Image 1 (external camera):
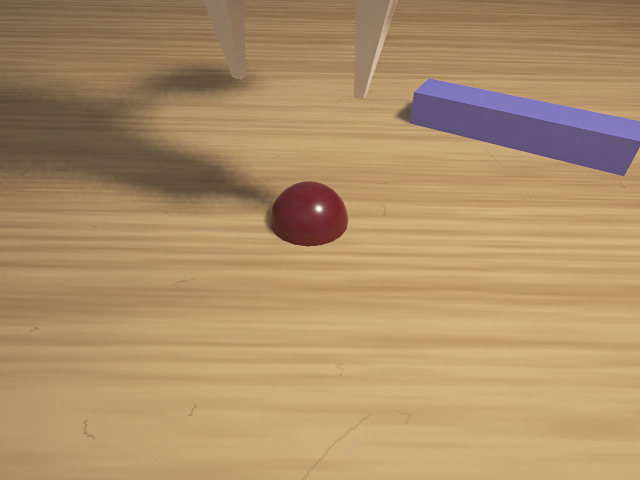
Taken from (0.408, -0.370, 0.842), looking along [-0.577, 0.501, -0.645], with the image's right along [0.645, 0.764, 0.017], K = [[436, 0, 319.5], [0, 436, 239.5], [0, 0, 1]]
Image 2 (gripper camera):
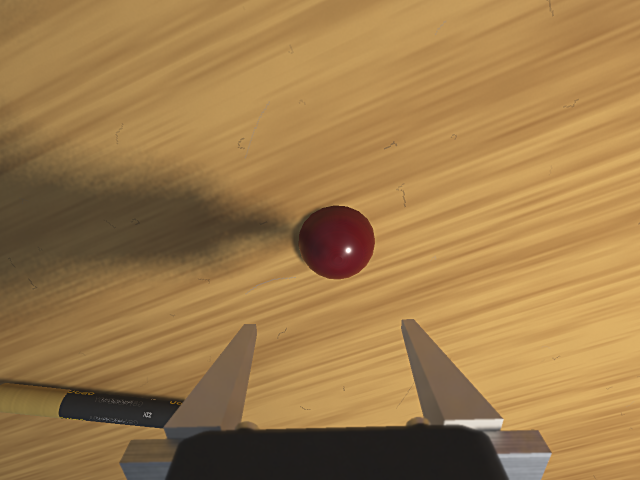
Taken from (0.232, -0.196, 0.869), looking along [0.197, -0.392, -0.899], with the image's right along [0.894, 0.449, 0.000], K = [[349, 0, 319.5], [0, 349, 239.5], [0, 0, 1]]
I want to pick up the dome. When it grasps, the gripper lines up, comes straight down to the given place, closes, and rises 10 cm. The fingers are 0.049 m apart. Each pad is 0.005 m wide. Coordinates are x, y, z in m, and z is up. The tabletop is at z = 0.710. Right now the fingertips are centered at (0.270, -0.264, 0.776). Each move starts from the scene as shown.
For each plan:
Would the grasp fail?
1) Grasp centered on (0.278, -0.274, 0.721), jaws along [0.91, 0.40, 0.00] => Yes
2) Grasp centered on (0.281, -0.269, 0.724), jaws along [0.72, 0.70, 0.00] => Yes
